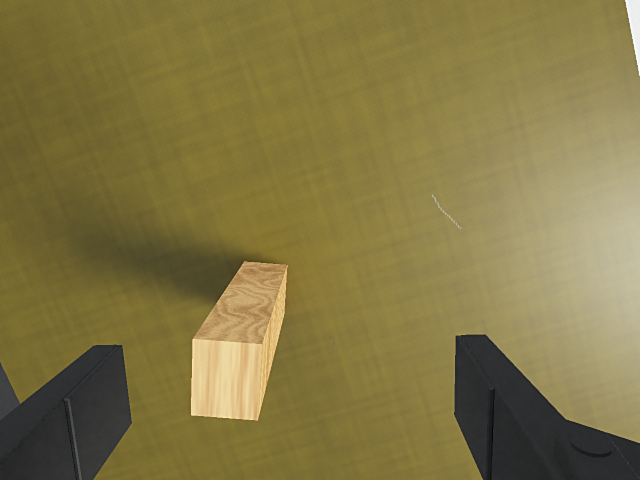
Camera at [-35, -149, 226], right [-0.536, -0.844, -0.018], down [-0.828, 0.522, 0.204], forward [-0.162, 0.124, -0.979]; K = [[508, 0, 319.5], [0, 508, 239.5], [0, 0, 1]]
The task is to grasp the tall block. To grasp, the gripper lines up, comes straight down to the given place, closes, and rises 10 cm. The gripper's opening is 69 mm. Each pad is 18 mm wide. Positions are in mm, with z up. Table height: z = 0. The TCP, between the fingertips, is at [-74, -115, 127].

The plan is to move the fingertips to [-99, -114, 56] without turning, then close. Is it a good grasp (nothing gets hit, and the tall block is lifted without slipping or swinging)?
No.
